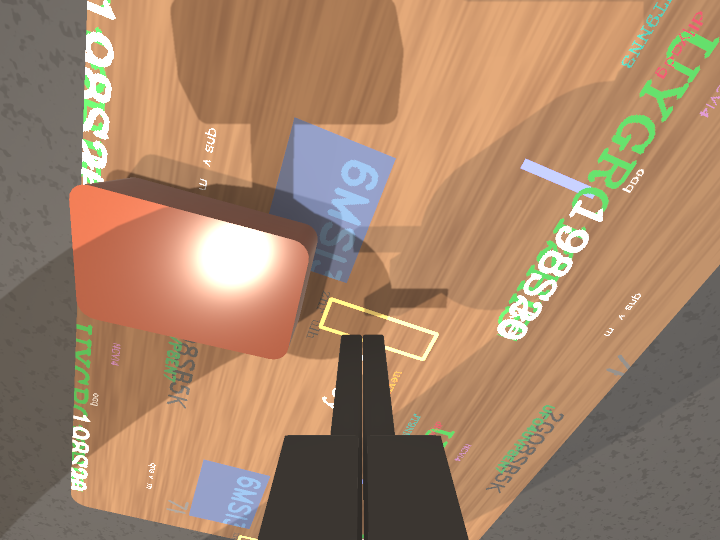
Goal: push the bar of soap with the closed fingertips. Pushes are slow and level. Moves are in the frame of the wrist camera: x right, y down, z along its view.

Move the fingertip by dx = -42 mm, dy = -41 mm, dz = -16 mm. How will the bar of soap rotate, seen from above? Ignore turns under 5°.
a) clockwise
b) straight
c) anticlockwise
c

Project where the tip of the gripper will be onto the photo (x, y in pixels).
(242, 237)
